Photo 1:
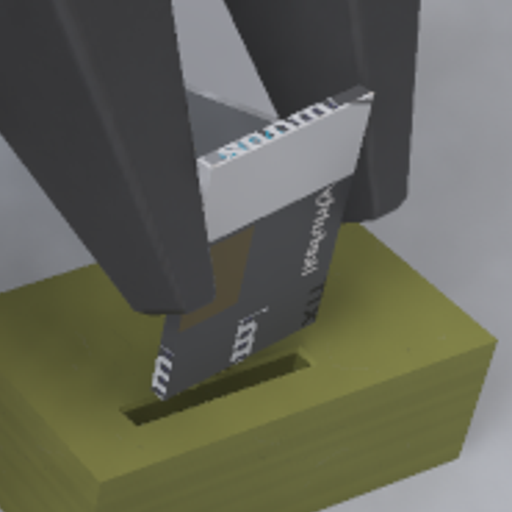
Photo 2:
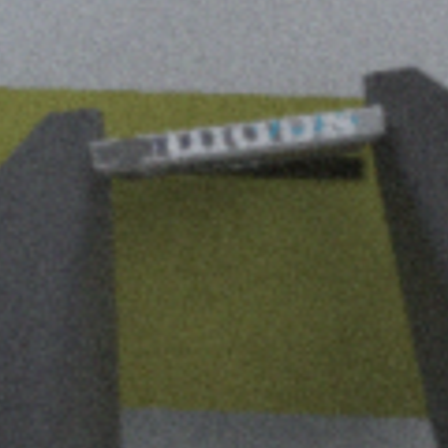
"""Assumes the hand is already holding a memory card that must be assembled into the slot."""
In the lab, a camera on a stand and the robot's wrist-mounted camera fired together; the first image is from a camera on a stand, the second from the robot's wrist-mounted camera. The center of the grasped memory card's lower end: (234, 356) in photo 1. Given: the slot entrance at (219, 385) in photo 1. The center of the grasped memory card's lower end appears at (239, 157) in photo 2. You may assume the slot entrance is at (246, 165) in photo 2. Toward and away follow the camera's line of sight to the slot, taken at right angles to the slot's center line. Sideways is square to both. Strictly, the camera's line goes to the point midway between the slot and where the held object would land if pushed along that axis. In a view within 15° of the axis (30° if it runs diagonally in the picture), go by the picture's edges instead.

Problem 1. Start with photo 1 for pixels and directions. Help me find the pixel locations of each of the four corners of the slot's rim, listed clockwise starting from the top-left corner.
(124, 409), (298, 348), (312, 362), (137, 423)

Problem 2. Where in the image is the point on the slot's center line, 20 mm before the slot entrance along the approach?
(250, 248)

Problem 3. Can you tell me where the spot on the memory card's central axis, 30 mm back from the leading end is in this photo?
(284, 140)

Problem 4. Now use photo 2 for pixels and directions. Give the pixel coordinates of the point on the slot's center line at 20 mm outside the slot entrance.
(245, 155)

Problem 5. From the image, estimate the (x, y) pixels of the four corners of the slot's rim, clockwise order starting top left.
(129, 149), (364, 156), (364, 181), (128, 174)

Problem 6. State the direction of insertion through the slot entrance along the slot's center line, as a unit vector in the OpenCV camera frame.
[0.04, 0.15, 0.99]

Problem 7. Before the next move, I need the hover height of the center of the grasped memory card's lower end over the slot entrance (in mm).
4.6 mm

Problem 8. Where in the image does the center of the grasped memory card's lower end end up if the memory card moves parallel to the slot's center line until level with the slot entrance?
(240, 159)

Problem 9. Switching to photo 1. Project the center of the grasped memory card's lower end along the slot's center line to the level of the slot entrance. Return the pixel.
(227, 386)

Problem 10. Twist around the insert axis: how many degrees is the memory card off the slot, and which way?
9°, counterclockwise

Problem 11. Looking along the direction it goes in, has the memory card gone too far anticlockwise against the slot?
Yes

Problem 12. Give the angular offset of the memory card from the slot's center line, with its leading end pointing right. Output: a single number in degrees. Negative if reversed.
0

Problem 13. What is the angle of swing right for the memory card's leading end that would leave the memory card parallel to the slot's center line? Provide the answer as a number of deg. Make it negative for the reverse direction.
0
